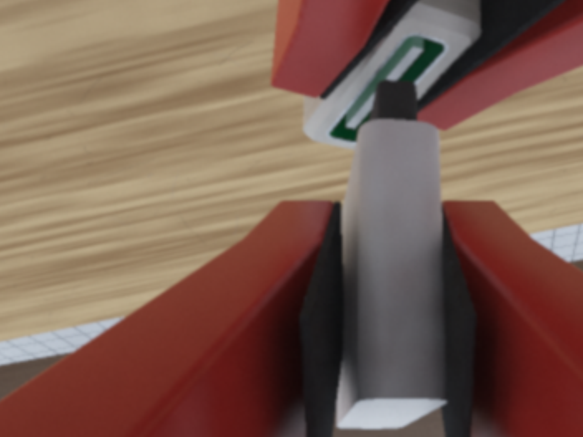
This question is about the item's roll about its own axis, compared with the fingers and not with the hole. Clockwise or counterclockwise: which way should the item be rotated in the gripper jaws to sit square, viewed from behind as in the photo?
Counterclockwise
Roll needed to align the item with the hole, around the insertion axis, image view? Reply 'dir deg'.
cw 18
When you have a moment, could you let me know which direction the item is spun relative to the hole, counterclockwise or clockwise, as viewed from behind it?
Counterclockwise
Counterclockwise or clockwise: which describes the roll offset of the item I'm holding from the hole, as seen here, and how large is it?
Counterclockwise, 18°.
